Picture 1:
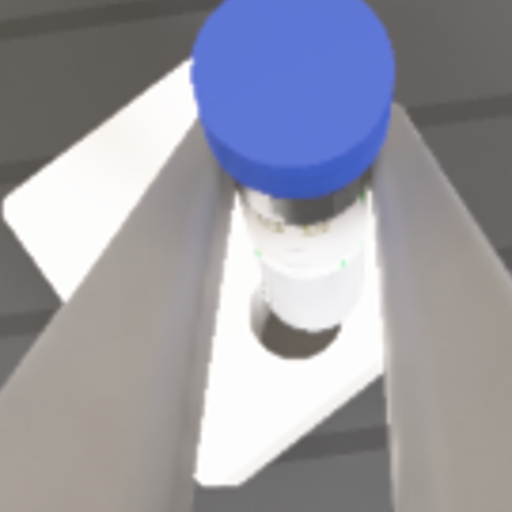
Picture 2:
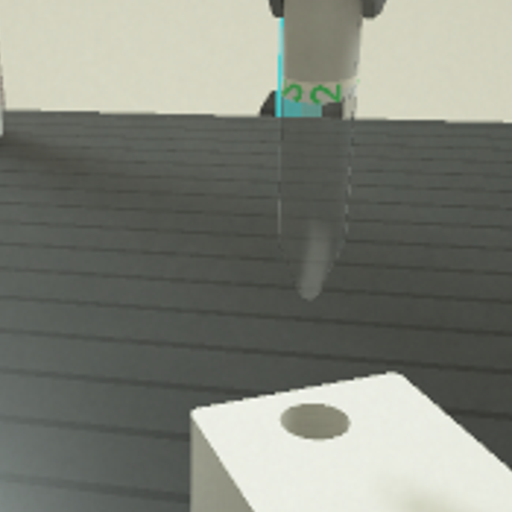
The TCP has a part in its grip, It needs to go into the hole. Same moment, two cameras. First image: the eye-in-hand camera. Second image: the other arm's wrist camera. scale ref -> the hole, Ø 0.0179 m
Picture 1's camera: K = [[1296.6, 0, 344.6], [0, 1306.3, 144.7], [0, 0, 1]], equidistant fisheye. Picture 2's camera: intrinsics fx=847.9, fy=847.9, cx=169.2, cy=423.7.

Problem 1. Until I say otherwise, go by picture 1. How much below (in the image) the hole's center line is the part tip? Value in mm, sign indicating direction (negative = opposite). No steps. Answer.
2.1
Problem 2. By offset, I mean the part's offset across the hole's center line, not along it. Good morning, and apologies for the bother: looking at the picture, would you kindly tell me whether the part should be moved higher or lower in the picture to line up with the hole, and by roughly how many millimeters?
Higher, by 2.1 mm
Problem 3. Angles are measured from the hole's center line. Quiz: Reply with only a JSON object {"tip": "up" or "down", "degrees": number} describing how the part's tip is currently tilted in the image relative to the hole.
{"tip": "down", "degrees": 4}
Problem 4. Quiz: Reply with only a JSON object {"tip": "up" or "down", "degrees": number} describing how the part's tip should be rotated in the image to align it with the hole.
{"tip": "up", "degrees": 4}
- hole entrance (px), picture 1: (295, 313)
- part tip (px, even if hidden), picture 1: (315, 299)
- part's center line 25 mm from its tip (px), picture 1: (311, 260)
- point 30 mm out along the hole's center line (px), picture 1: (289, 289)
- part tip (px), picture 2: (308, 295)
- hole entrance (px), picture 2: (315, 420)
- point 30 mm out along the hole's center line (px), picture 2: (323, 313)
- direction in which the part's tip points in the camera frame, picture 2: [0.05, 0.81, 0.59]
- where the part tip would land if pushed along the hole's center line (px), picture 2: (300, 414)
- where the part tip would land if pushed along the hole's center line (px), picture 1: (319, 324)
